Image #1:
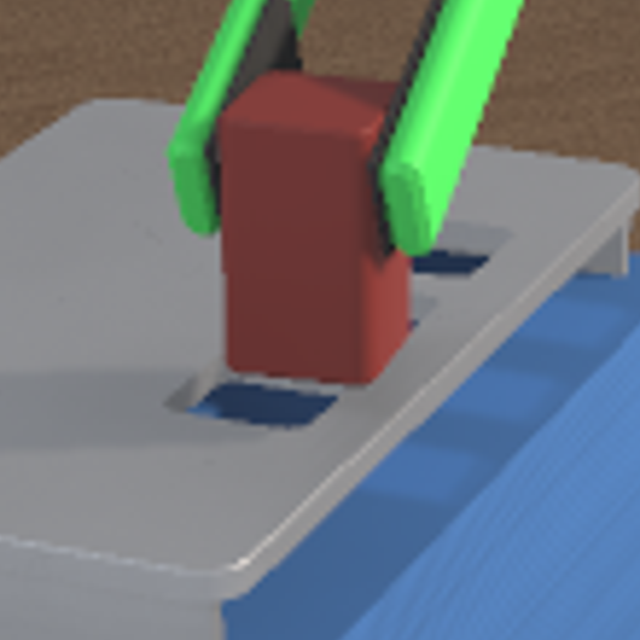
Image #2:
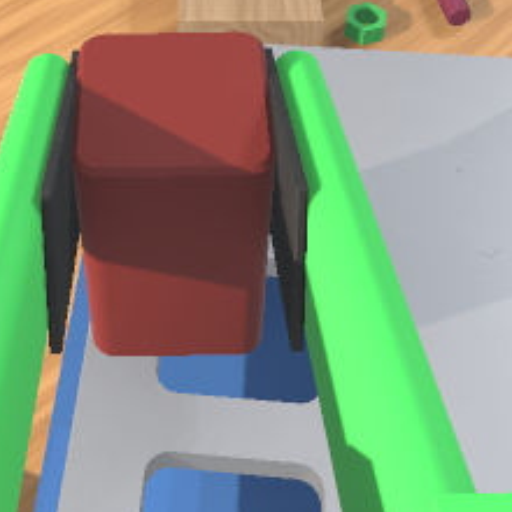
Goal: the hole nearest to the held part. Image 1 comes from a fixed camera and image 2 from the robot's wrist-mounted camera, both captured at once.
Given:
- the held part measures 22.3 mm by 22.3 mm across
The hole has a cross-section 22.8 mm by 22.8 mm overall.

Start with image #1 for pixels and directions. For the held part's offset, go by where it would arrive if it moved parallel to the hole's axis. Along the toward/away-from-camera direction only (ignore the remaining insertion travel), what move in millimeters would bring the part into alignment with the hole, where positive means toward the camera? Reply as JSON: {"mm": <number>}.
{"mm": -4}

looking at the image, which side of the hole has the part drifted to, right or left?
right

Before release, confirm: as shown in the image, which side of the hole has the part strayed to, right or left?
Right

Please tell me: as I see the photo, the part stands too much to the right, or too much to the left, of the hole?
Too much to the right

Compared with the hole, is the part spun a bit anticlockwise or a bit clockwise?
anticlockwise

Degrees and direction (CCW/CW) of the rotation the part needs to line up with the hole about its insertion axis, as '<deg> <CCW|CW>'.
6 CW
